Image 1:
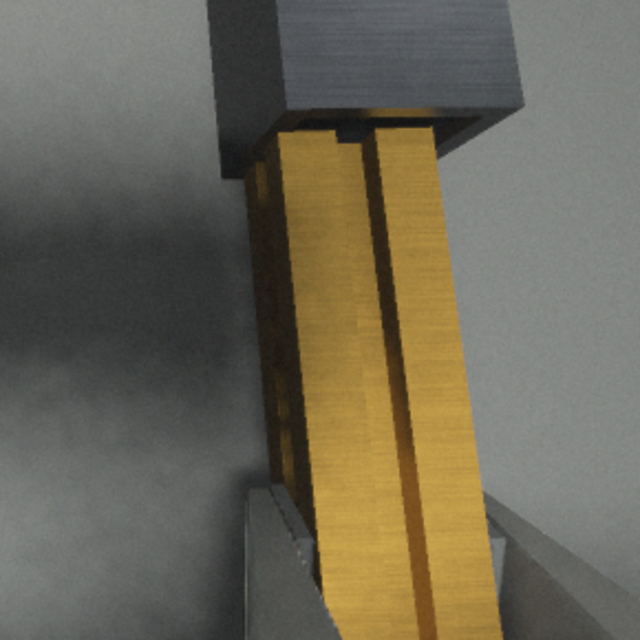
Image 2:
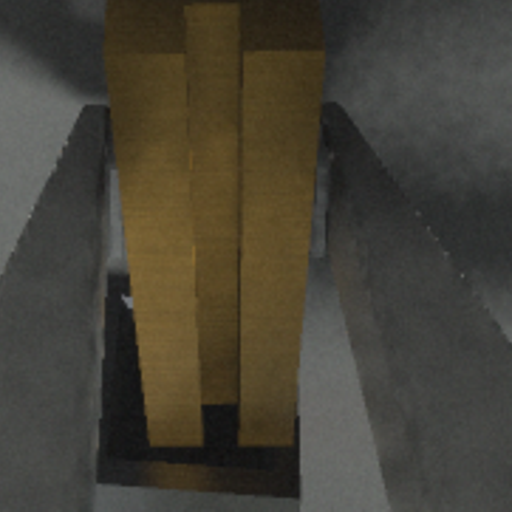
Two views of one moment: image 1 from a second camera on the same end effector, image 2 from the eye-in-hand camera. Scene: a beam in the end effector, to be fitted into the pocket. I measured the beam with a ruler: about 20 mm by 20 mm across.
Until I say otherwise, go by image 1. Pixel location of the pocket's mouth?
[356, 147]

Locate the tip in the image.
[330, 153]

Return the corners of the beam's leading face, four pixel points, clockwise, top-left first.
[278, 132], [432, 127], [375, 172], [243, 176]

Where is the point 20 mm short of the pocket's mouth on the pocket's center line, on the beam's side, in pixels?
[373, 288]

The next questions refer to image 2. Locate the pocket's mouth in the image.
[193, 378]

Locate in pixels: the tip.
[218, 372]

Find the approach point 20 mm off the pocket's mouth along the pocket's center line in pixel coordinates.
[190, 313]

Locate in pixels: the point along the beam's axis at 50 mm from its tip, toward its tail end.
[214, 185]

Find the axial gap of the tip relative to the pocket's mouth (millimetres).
0.7 mm

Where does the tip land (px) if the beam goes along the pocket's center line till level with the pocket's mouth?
[218, 374]

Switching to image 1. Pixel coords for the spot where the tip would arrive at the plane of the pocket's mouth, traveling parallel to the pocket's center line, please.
[330, 149]

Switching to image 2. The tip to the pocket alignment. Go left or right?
left
